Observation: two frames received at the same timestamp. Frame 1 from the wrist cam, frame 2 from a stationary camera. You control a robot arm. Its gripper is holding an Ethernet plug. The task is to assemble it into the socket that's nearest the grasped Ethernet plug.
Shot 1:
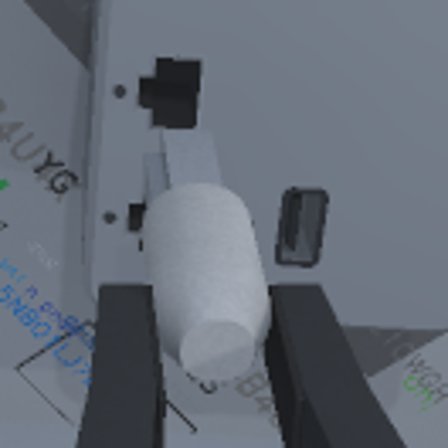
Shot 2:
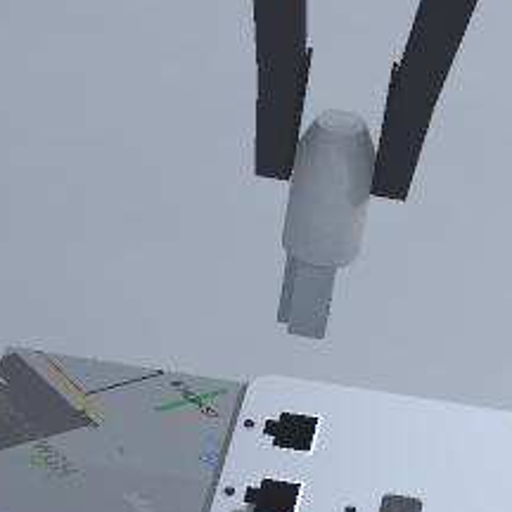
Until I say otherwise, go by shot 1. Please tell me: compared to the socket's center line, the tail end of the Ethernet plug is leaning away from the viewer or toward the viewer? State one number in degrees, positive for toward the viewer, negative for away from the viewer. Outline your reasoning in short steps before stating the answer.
If it were straight, the Ethernet plug would be seen about 31° from end-on
It's seen about 32° from end-on
Its tail end leans 32 - 31 = 1° away from the viewer, so its leading end points toward the viewer
Final answer: -1
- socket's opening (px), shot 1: x=176, y=94
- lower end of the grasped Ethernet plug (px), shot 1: x=184, y=167
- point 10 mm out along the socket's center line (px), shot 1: x=179, y=126
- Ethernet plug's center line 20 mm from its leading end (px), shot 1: x=199, y=250
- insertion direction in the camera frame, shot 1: [0.05, -0.45, 0.89]
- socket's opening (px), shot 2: x=295, y=431
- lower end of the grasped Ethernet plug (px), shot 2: x=308, y=320
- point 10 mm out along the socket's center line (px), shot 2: x=300, y=385
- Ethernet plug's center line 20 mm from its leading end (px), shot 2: x=324, y=223
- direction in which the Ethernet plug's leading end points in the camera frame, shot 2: [-0.10, 0.84, 0.53]
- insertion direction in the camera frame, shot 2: [-0.06, 0.85, 0.53]
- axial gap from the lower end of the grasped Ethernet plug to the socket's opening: 22.9 mm
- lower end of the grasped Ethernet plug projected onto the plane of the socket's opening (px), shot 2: x=296, y=428
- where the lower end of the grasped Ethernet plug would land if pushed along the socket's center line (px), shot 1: x=176, y=87
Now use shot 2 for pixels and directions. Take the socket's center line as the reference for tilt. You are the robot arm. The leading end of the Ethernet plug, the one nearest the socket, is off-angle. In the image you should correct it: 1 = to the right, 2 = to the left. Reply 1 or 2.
1
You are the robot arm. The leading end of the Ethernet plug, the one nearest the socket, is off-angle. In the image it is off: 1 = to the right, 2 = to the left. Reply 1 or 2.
2
